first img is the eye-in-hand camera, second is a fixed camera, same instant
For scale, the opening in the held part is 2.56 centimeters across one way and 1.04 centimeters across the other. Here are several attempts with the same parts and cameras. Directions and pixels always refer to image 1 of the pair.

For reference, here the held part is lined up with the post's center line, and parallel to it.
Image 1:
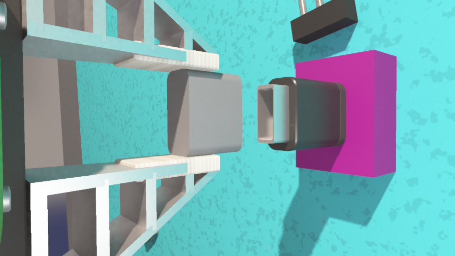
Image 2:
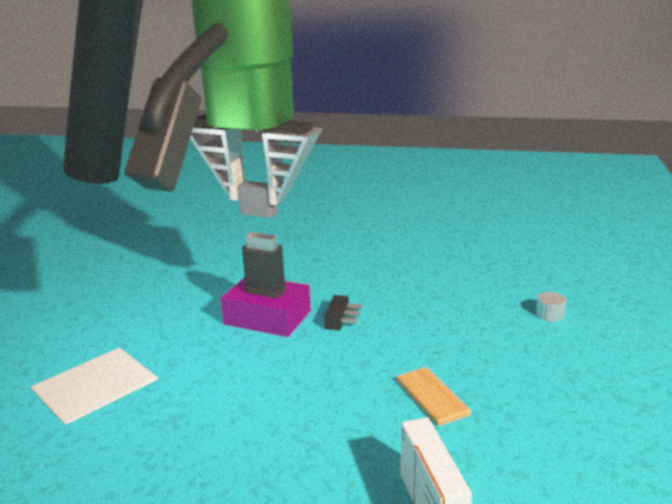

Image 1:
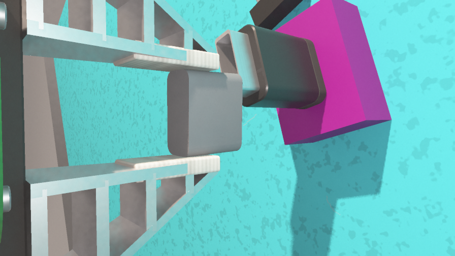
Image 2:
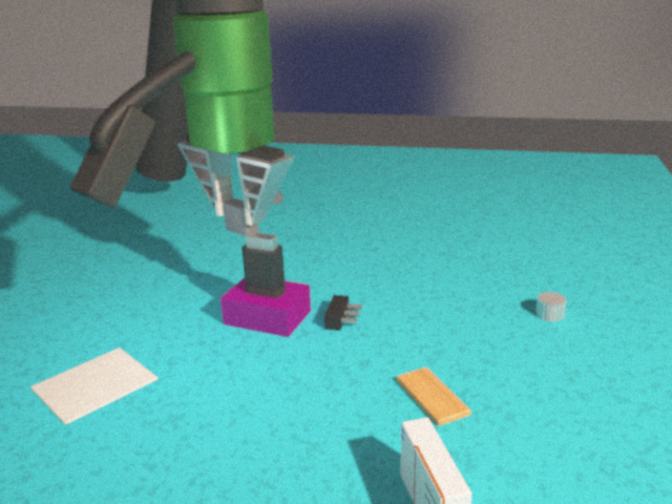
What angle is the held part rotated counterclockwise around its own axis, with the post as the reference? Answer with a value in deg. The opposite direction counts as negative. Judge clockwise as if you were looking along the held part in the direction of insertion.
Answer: -19.9
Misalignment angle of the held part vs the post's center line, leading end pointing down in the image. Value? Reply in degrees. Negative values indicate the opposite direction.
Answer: -1.7
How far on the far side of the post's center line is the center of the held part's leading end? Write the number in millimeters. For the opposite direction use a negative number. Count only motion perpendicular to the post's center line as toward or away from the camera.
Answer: -5
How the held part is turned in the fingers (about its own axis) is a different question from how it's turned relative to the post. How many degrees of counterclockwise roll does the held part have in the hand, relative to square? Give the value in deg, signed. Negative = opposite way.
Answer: -3.4

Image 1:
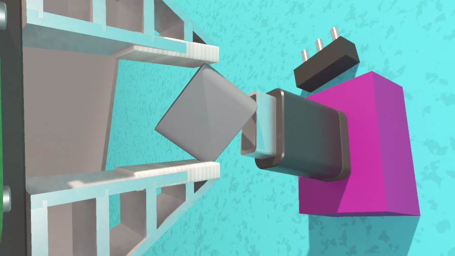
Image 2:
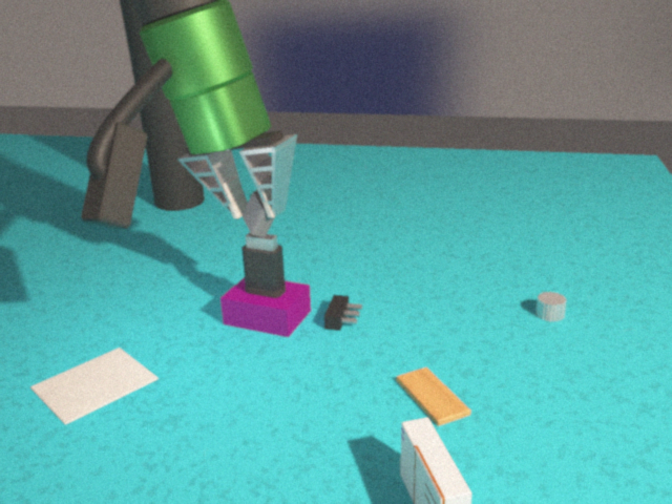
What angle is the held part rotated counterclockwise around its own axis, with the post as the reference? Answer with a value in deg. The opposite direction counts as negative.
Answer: -41.4
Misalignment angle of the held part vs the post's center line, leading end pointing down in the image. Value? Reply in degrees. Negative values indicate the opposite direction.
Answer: 21.5
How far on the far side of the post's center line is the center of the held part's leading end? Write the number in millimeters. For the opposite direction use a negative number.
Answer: -2
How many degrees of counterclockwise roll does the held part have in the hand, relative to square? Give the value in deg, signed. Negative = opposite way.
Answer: -18.9
